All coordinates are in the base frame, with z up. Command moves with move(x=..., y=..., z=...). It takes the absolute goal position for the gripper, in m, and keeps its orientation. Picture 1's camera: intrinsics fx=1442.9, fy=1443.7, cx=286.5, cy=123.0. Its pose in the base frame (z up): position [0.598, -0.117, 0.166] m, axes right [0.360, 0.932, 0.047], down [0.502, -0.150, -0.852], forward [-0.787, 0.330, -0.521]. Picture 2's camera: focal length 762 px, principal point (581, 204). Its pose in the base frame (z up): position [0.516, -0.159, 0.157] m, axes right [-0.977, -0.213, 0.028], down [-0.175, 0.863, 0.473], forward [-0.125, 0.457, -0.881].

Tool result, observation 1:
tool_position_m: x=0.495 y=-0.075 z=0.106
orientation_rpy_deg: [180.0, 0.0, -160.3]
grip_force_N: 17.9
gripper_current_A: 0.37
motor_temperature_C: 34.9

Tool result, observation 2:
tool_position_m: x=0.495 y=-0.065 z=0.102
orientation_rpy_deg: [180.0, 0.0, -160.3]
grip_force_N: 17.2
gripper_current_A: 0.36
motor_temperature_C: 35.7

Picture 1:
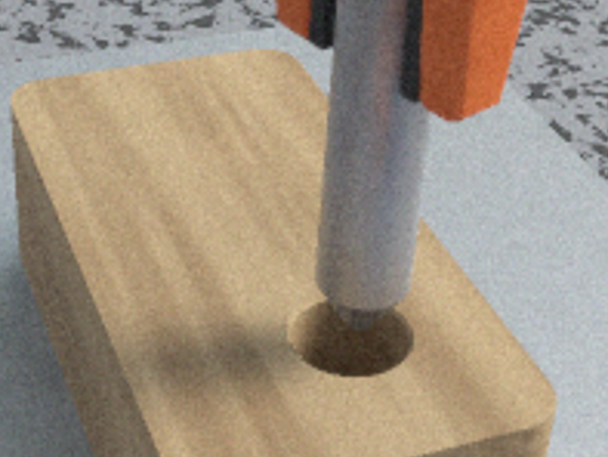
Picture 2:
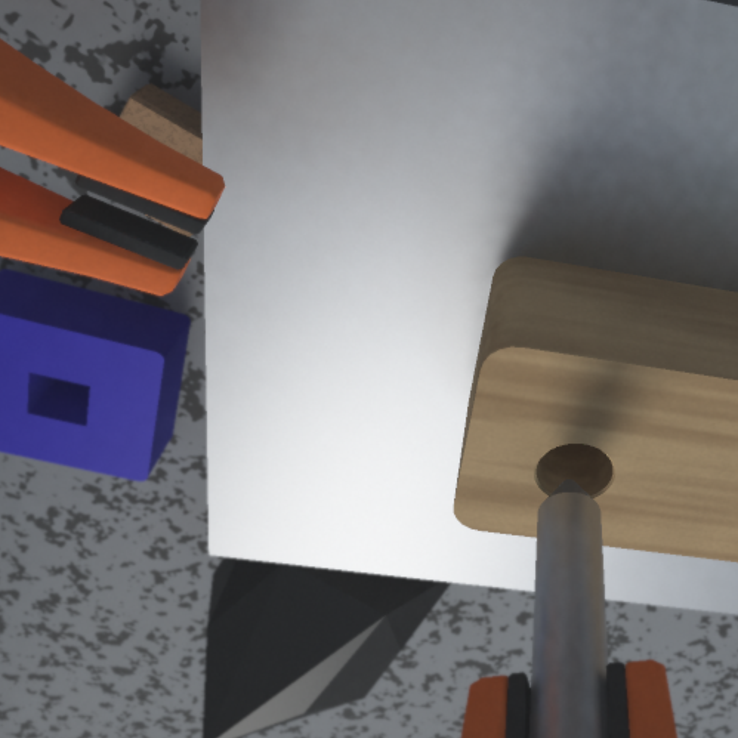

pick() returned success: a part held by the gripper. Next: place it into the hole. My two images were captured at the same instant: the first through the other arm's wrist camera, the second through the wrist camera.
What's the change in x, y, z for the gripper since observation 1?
x=0.000 y=0.010 z=-0.004
